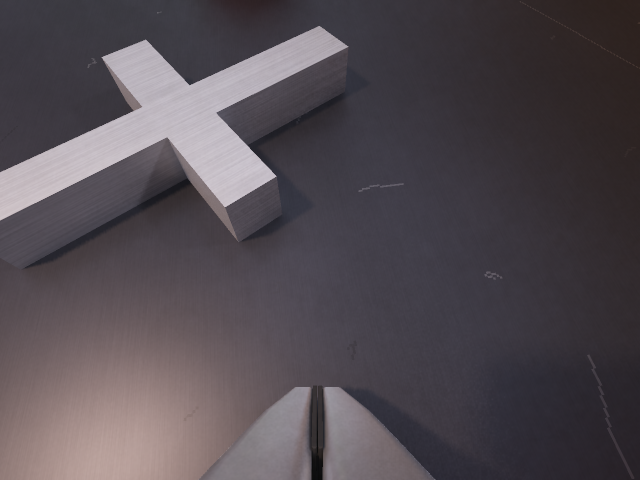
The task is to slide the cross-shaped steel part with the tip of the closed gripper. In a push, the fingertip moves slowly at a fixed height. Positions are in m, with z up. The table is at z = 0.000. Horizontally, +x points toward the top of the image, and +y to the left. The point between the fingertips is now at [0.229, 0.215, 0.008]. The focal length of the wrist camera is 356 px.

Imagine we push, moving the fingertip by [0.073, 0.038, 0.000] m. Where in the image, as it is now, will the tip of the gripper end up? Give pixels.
[211, 182]

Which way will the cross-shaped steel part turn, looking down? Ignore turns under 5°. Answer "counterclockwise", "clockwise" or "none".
none

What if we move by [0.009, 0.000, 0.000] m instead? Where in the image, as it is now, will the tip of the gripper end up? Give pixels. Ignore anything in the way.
[317, 375]
